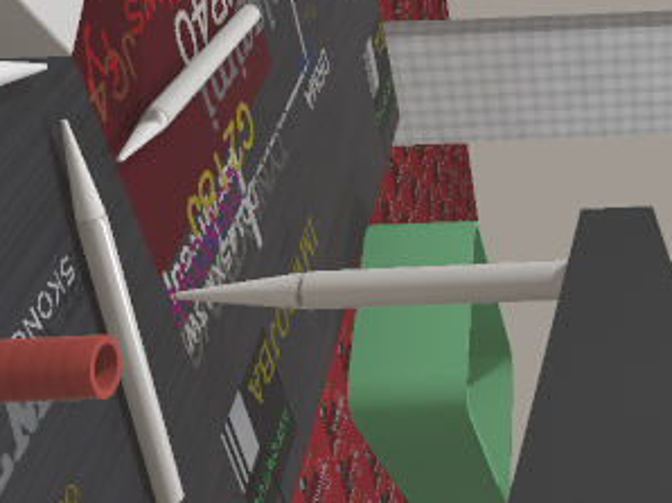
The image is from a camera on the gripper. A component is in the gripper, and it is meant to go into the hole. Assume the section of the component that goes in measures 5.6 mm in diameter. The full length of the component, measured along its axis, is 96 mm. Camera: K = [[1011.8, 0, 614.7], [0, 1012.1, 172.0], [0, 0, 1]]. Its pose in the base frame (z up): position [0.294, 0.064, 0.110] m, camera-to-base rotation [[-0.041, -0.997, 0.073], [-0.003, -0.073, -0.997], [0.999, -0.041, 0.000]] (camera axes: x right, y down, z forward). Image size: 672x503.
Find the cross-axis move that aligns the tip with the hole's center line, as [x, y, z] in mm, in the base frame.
[-10.4, 0.7, 0.0]
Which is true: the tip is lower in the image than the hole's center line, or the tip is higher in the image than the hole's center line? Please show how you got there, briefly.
Tip at [176, 295], hole at [106, 366]
Gap along the axis ≈ 10.7 mm
Pushed straight in, it lands at [108, 298]
Its miss has a component of 68.0 px toward the top of the picture
Scale that way ≈ 6.51 px/mm
Offset = 68.0 / 6.51 = 10.4 mm
Answer: Higher
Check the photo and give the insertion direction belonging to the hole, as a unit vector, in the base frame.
[0.00, 0.00, -1.00]
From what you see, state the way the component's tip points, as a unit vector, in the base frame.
[0.00, -0.12, -0.99]
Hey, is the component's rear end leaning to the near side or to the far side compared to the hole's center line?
Near side
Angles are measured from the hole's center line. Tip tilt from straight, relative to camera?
7° away from the camera.
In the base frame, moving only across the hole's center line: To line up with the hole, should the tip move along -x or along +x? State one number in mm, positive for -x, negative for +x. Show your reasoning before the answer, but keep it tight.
Move toward the bottom of the picture ≈ 10.4 mm, along [-1.00, 0.06, 0.00]
Move to the far side ≈ 0.0 mm, along [-0.06, -1.00, 0.00]
x: 10.4 × -1.0 + 0.0 × -0.06 = -10.4 mm
Answer: +10.4
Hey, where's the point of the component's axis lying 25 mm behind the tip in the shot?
[330, 289]
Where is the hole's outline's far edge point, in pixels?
[117, 365]
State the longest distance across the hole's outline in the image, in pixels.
47 px
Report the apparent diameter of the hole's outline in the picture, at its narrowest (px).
23 px
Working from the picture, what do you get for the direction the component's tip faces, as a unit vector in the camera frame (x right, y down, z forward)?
[-0.99, 0.05, 0.12]
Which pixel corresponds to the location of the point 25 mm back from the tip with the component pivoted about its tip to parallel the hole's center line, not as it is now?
[336, 289]
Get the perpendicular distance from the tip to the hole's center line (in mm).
10.4 mm
